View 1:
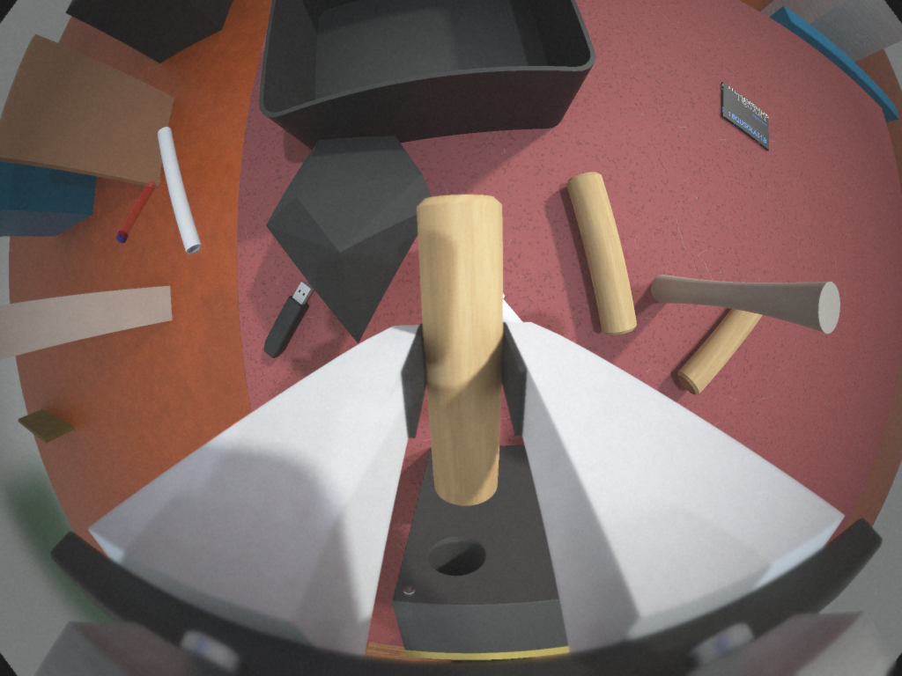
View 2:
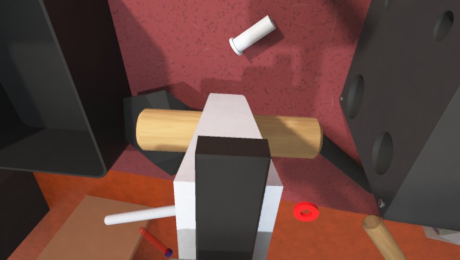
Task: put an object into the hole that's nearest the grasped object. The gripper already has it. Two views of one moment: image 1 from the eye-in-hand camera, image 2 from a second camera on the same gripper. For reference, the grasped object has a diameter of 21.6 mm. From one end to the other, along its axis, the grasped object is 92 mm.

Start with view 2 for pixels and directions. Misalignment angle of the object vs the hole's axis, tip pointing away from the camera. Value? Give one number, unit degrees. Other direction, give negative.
8
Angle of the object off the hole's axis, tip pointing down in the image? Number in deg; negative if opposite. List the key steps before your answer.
Tip at (316, 138)
50 mm back along its center line: (222, 133)
If it were straight, that would be at (223, 126)
The difference has a component of 7.2 px down in the image
At about 1.86 px/mm, that's 7.2 / 1.86 = 3.9 mm
Its rear end leans asin(3.9 / 50) = 4° that way, so its tip points up in the image
Answer: -4
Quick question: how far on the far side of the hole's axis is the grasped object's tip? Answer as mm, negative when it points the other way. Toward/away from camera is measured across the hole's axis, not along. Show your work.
View 2: tip at (316, 138), hole at (381, 153)
View 1: tip at (465, 487), hole at (456, 555)
Let g be the gap along the axis, d the offset away from view 2's camera, and s the offset downward in view 2
s ≈ -3.3 mm
In view 2 it looks 30.7 mm out along the axis: 0.91 g + 0.4 d = 30.7
In view 1 it looks 4.2 mm across the axis (right is positive): -0.51 d - 0.86 s = 4.2
Solving: g = 34.9 mm, d = -2.7 mm
Answer: -2.7
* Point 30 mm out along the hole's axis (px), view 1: (454, 498)
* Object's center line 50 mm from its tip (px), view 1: (463, 353)
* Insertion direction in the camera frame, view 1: [0.04, 0.99, 0.16]
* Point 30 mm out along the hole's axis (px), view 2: (323, 145)
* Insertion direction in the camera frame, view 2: [0.99, 0.13, -0.10]
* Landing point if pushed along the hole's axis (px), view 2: (385, 147)
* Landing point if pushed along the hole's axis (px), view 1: (467, 555)
